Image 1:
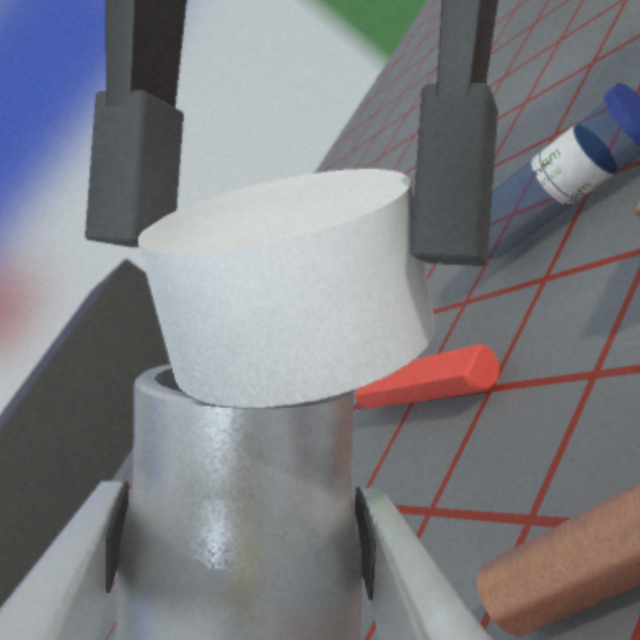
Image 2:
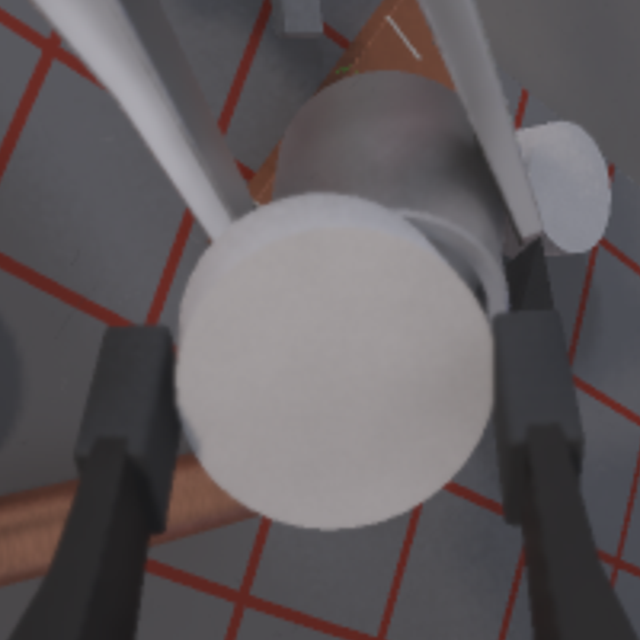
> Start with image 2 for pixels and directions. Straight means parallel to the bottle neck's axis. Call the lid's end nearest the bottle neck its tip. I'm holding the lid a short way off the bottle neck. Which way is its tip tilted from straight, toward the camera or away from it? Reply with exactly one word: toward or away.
away
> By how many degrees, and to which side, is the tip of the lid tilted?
8° to the left
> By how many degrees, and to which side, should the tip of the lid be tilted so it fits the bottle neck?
8° to the right
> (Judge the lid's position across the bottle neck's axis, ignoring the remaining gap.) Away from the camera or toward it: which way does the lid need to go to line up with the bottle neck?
away
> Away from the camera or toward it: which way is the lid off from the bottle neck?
toward
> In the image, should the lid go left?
No
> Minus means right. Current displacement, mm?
11.5 mm
